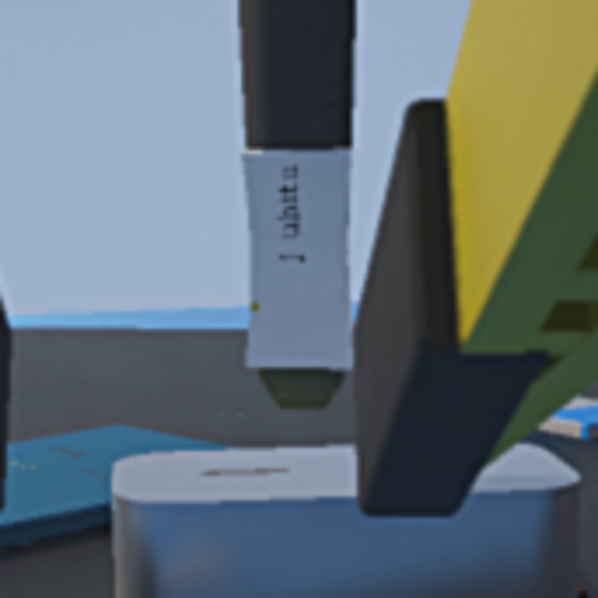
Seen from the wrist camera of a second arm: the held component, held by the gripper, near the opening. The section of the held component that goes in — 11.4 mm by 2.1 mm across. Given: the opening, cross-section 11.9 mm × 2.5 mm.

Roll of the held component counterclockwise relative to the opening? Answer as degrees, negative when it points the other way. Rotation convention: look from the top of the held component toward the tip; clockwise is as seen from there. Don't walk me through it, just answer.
-11

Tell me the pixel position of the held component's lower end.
(302, 408)

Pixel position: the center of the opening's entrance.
(245, 471)

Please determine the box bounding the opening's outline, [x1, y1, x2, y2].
[201, 468, 290, 475]

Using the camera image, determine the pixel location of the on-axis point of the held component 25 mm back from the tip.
(299, 223)

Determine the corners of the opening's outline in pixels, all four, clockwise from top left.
(201, 471), (288, 468), (290, 472), (202, 475)

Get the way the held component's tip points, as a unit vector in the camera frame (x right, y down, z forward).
[0.03, 0.98, 0.22]

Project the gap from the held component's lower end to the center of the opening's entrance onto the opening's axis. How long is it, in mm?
8.0 mm

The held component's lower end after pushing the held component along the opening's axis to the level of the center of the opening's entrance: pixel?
(303, 467)

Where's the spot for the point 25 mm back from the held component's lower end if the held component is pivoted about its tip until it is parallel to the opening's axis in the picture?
(299, 222)
